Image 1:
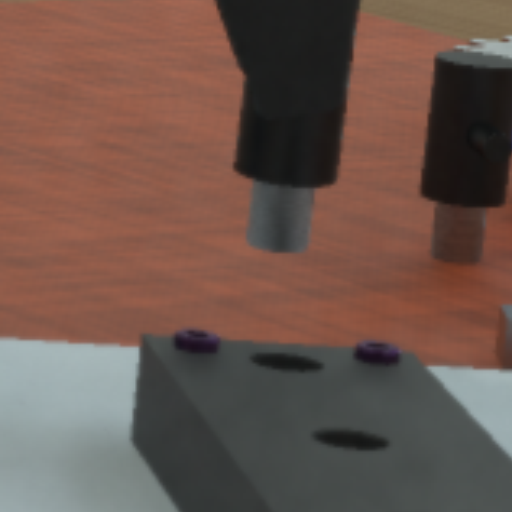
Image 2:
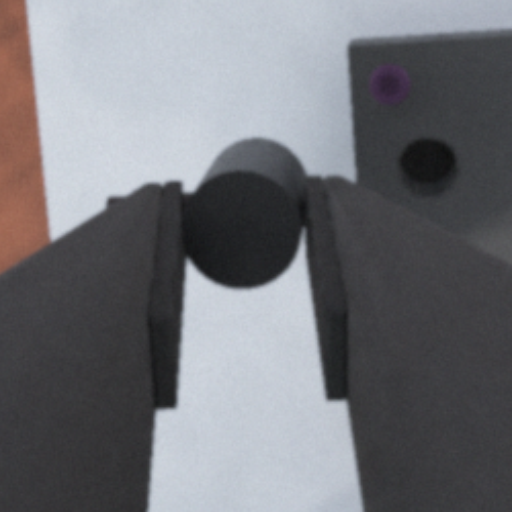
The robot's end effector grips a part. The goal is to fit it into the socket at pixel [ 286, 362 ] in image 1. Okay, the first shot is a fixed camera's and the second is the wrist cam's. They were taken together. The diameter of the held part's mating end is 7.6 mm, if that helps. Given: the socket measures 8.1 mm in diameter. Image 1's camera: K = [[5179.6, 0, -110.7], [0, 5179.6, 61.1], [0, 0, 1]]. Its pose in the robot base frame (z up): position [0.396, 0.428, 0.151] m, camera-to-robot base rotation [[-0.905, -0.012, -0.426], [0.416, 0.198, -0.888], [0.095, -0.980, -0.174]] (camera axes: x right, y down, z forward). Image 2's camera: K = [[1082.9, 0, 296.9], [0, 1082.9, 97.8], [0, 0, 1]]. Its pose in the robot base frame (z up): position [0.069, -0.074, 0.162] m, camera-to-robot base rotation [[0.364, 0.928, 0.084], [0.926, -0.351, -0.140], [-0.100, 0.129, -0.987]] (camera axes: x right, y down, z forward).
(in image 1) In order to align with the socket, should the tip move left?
no
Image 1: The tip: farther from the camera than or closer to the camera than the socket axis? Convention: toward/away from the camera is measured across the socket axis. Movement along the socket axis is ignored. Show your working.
Tip at (276, 245), socket at (286, 362)
Gap along the axis ≈ 9.4 mm
Pushed straight in, it lands at (268, 320)
Its miss has a component of 39.2 px farther from the camera
Scale that way ≈ 1.85 px/mm
Offset = 39.2 / 1.85 = 21.2 mm
So: farther
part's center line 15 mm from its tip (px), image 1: (291, 124)
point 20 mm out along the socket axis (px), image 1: (305, 195)
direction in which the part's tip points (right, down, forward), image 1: [-0.10, 0.97, 0.23]
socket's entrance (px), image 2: (427, 168)
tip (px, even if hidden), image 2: (263, 174)
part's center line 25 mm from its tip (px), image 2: (245, 220)
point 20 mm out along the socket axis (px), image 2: (431, 200)
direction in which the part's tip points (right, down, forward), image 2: [0.05, -0.13, 0.99]
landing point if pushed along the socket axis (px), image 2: (272, 160)
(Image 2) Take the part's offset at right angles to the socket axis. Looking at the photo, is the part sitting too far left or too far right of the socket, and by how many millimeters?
Too far left, 21.3 mm
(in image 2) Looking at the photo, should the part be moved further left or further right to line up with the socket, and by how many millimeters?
Further right, 21.3 mm
